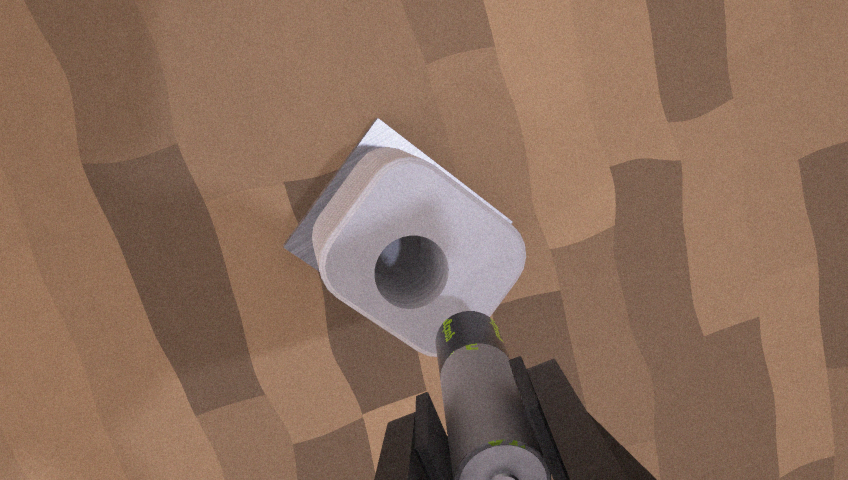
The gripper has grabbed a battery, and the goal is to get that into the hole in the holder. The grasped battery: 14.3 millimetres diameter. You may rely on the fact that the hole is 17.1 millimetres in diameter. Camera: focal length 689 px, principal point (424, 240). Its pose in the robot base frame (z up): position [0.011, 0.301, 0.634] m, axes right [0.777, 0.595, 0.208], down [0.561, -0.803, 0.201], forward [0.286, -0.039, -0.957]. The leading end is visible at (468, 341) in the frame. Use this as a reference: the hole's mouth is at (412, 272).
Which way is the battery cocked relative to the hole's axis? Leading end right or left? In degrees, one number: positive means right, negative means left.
10
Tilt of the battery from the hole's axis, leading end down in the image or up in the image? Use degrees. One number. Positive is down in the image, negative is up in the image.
-4
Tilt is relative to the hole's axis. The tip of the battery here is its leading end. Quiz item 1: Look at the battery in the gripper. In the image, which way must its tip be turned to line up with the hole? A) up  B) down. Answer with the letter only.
B
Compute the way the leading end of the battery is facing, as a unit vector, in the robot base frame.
[0.09, 0.16, -0.98]
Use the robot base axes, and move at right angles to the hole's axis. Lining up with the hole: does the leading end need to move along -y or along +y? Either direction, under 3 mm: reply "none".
+y
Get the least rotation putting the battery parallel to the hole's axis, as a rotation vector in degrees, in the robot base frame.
[-9, 5, 0]
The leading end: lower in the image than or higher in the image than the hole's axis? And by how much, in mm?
12.8 mm lower
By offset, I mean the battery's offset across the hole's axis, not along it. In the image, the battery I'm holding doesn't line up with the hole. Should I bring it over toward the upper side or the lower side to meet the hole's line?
upper
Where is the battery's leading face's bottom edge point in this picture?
(467, 371)
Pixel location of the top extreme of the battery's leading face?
(469, 310)
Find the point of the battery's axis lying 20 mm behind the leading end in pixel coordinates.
(479, 385)
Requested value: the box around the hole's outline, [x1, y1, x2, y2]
[374, 235, 448, 308]
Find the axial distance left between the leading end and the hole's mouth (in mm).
11.7
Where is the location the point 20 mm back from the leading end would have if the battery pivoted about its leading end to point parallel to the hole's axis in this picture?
(497, 377)
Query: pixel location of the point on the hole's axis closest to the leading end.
(422, 286)
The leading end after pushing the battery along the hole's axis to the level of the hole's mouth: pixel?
(454, 323)
